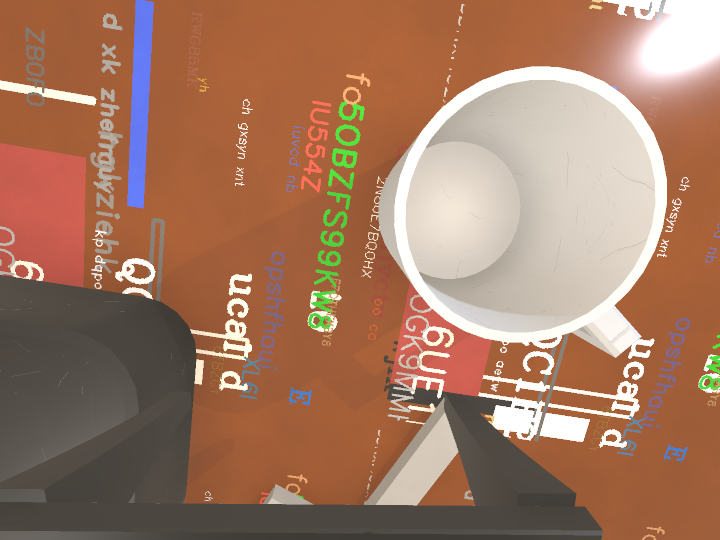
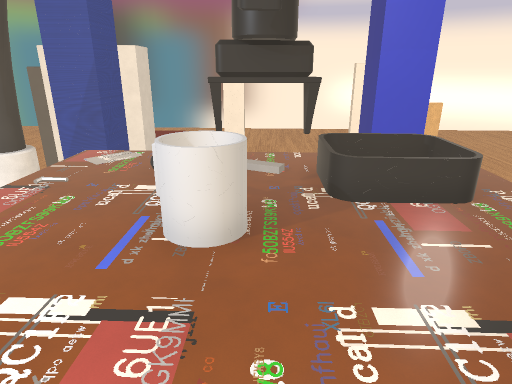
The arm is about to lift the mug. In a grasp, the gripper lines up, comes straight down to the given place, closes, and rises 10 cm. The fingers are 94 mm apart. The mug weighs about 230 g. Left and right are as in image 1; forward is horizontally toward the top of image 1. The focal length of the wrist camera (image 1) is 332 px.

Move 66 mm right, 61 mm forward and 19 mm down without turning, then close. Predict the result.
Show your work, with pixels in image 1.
Open fingertips: [367, 229] and [604, 231]
Their height above the table: 62 mm
Way in: clear.
The fingers overlap it by 28 mm from their tips.
Width at the pads: 82 mm
Once gripped, the pads press on it head-on.
Weight: about 230 g
Center of mass: [481, 222], 2 mm horizontally from the middle of where it's gripped
The pads can hold that.
Answer: It's held firmly, and lifts cleanly.
